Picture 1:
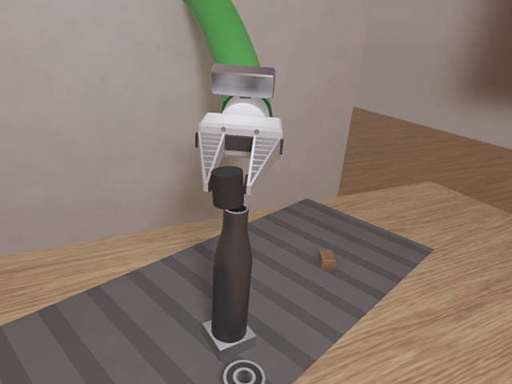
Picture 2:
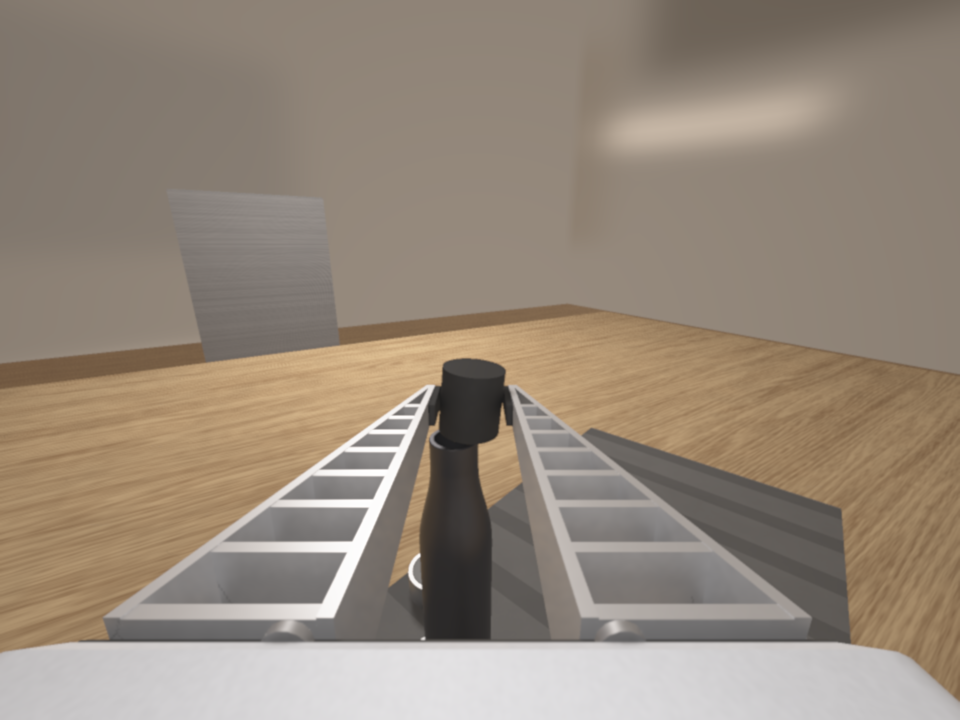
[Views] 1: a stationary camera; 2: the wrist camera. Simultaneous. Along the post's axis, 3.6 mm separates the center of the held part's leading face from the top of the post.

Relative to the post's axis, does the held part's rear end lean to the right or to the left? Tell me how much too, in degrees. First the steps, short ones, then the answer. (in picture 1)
Bottom at (228, 203)
20 mm back along its center line: (227, 179)
If it were straight, that would be at (229, 179)
The difference has a component of 2.3 px to the left
At about 1.32 px/mm, that's 2.3 / 1.32 = 1.7 mm
Its rear end leans asin(1.7 / 20) = 5° that way, so its bottom points to the right
=> 5 deg left
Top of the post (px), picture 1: (236, 207)
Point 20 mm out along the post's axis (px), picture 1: (237, 184)
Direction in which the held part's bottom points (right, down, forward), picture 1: [0.02, 0.92, 0.39]
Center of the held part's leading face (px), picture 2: (468, 429)
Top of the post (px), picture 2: (453, 437)
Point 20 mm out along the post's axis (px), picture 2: (452, 391)
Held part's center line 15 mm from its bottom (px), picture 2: (471, 395)
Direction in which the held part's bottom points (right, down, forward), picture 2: [-0.09, 0.95, 0.30]
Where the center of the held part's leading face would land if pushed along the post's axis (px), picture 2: (468, 437)
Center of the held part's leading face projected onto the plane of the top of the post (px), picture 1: (228, 207)
